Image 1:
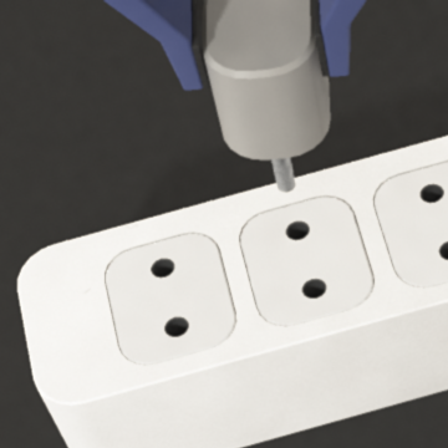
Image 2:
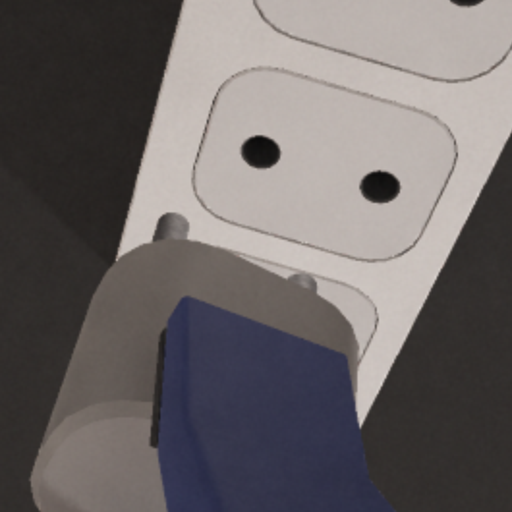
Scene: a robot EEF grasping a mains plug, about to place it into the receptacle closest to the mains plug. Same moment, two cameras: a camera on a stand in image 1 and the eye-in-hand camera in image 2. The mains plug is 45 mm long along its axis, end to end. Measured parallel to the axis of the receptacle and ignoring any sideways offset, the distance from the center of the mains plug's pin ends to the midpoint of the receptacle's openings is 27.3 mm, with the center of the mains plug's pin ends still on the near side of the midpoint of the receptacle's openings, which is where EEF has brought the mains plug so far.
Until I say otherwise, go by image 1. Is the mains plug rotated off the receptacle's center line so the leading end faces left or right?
Left
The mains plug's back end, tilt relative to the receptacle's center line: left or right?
Right
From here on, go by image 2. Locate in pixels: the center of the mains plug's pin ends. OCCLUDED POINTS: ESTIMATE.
(238, 253)
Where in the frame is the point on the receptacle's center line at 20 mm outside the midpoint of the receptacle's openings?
(310, 251)
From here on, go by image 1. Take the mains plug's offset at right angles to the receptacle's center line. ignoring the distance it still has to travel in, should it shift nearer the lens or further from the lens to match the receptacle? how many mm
nearer the lens, 10 mm
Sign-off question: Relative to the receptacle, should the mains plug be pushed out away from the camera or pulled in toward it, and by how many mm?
In toward the camera, 10 mm
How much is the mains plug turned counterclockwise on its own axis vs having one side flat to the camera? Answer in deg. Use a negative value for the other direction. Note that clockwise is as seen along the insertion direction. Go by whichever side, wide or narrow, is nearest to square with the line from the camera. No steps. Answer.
-8
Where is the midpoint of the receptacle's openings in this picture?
(305, 259)
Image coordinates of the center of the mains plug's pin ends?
(285, 156)
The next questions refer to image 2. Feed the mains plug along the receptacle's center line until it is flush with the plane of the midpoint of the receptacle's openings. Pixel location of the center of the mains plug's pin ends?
(261, 140)
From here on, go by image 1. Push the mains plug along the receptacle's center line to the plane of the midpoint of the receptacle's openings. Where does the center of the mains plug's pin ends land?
(305, 226)
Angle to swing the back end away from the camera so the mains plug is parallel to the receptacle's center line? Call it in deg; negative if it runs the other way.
0
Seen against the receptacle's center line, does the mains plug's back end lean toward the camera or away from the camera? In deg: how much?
0 degrees
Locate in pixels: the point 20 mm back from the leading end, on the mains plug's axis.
(274, 98)
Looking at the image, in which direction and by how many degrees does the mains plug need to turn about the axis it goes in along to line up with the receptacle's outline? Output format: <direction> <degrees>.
counterclockwise 11
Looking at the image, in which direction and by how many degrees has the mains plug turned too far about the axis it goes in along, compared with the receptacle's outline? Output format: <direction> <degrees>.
clockwise 11
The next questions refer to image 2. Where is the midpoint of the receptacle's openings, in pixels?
(320, 169)
